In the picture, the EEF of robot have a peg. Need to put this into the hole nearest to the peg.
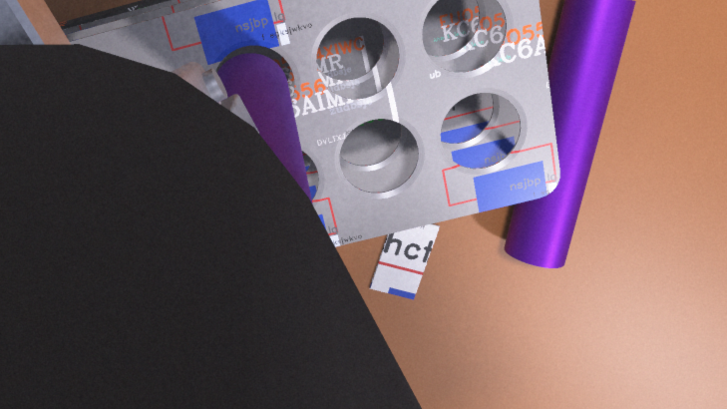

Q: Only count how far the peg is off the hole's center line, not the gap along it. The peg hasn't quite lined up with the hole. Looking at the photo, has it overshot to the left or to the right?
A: It has overshot to the left.
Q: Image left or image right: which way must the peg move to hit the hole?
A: Image right
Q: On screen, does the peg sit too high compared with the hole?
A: Yes
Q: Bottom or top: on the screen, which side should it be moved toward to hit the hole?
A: bottom
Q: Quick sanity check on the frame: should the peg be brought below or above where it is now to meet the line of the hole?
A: Below
